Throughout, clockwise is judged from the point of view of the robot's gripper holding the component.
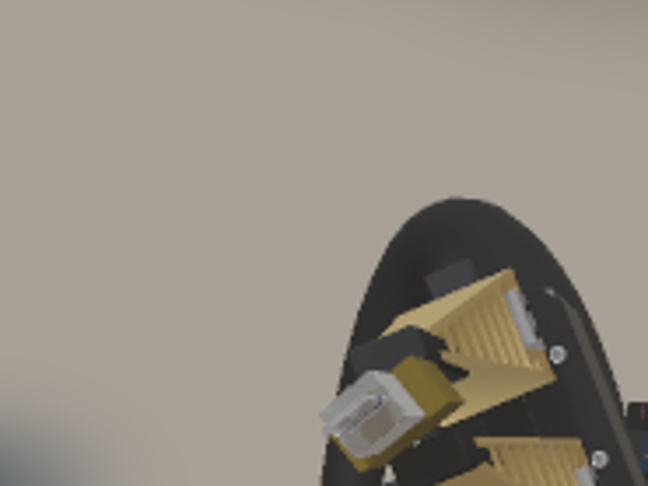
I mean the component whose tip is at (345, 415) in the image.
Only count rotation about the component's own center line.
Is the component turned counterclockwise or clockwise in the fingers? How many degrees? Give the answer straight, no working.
16.9° clockwise
